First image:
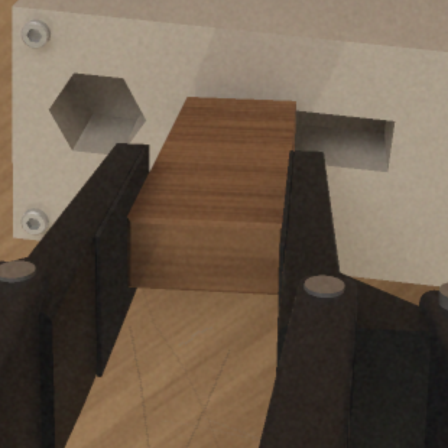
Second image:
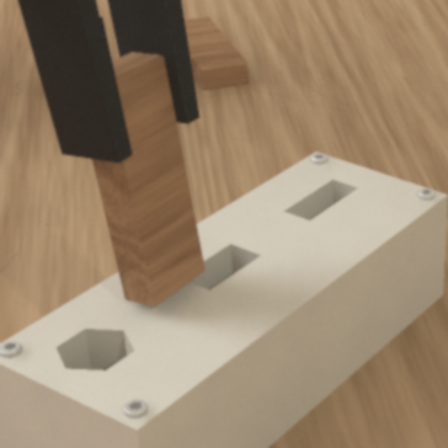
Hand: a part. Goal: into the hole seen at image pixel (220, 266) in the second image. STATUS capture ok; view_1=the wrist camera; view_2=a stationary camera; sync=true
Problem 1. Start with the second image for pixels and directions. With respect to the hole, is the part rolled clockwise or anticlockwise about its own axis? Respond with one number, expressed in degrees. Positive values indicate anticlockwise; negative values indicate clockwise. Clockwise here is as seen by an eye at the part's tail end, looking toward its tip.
4

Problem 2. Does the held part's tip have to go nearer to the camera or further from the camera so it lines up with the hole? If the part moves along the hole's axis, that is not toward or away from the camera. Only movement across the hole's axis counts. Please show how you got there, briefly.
The second image: tip at (166,286), hole at (220,266)
The first image: tip at (241,123), hole at (335,140)
Let g be the gap along the axis, d the offset away from the second image's camera, and s the offset to the right in the second image
s ≈ -16.8 mm
In the second image it looks -5.0 mm out along the axis: 0.85 g + 0.53 d + 0.01 s = -5.0
In the first image it looks -3.4 mm out along the axis: 0.44 g - 0.56 d + 0.7 s = -3.4
Solving: g = 2.4 mm, d = -13.0 mm
So: Further

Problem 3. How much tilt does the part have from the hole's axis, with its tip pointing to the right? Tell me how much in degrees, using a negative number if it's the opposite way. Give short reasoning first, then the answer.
Tip at (166,286)
50 mm back along its center line: (133,132)
If it were straight, that would be at (151,137)
The difference has a component of 18.0 px to the left
At about 3.66 px/mm, that's 18.0 / 3.66 = 4.9 mm
Its tail end leans asin(4.9 / 50) = 6° that way, so its tip points to the right
So: 6

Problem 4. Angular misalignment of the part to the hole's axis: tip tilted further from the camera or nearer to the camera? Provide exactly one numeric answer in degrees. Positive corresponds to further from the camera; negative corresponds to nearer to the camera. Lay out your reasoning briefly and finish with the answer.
If it were straight, the part would be seen about 57° from end-on
It's seen about 63° from end-on
Its tail end leans 63 - 57 = 6° further from the camera, so its tip points nearer to the camera
So: -6
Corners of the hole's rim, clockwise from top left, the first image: (282,109), (395,121), (387,172), (277,160)
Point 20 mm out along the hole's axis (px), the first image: (334,184)
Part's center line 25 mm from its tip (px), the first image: (231,160)
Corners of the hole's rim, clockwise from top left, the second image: (178,277), (230,243), (261,255), (209,290)
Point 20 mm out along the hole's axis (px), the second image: (216,211)
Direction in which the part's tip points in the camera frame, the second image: [0.07, 0.88, 0.47]
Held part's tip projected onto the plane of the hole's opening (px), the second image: (167,293)
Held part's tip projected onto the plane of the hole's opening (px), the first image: (242,118)

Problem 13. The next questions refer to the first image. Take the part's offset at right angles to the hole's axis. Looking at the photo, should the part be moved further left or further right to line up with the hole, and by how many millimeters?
Further right, 21.1 mm

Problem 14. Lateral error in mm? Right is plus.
-21.1 mm
